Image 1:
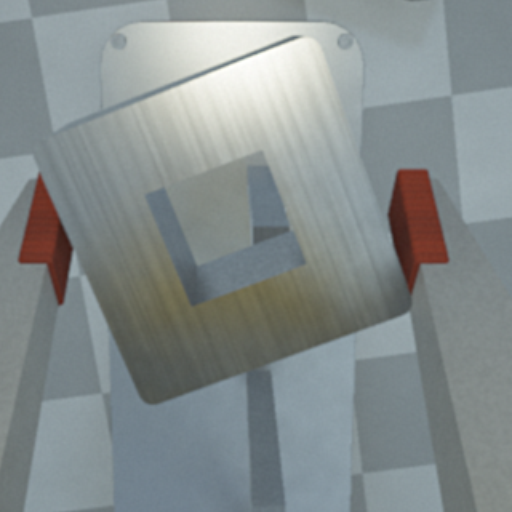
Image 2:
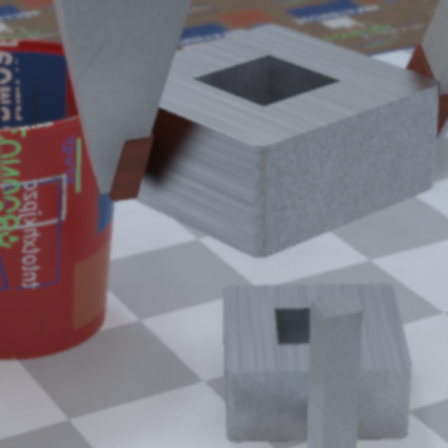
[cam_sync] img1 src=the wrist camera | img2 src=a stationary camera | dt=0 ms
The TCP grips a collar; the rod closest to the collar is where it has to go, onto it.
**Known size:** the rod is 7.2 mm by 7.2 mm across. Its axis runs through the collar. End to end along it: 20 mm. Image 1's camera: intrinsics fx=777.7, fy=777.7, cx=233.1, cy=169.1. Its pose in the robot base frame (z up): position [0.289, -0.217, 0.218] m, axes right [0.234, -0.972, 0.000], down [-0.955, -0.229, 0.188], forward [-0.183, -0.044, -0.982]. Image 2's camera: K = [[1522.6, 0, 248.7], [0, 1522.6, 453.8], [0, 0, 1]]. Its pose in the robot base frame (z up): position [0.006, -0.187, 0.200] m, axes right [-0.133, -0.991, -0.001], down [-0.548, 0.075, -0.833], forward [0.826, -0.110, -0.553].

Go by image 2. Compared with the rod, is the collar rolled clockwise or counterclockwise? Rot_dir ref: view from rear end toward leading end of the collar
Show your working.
Across its leading end, its midline runs from [172, 219] to [350, 153]
Matched to the rod, that would run from [150, 203] to [375, 167]
So it's rolled about 21° counterclockwise
=> Counterclockwise
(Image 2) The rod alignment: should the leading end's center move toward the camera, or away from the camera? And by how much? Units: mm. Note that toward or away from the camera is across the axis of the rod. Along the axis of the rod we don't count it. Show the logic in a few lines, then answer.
Image 2: leading end at [265, 184], rod at [336, 305]
Image 1: leading end at [227, 199], rod at [271, 244]
Let g be the gap along the axis, d the offset away from image 2's camera, and s the offset to the right in image 2
s ≈ -13.3 mm
In image 2 it looks 21.3 mm out along the axis: 0.88 g + 0.47 d + 0.01 s = 21.3
In image 1 it looks -8.7 mm out along the axis: 0.29 g - 0.8 d + 0.52 s = -8.7
Solving: g = 19.4 mm, d = 9.3 mm
=> 9.3 mm toward
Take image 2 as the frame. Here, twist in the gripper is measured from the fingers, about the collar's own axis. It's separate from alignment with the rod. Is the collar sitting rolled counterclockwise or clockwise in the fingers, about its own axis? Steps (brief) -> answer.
Across its leading end, its midline runs from [172, 219] to [350, 153]
Square in the fingers, that would run from [150, 203] to [375, 167]
So it's rolled about 21° counterclockwise
=> Counterclockwise
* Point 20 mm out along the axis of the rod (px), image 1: [276, 276]
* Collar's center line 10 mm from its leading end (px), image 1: [226, 213]
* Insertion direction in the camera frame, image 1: [0.00, -0.19, 0.98]
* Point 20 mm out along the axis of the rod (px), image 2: [340, 204]
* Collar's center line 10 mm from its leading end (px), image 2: [266, 132]
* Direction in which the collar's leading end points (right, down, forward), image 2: [0.00, 0.83, 0.55]
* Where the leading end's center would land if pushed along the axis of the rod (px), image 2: [265, 281]
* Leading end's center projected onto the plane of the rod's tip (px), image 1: [228, 176]
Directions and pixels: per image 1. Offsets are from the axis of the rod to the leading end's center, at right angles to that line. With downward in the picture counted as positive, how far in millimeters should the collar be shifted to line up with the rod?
+13.6 mm
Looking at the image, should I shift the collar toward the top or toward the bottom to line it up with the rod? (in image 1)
Shift it toward the bottom of the image.
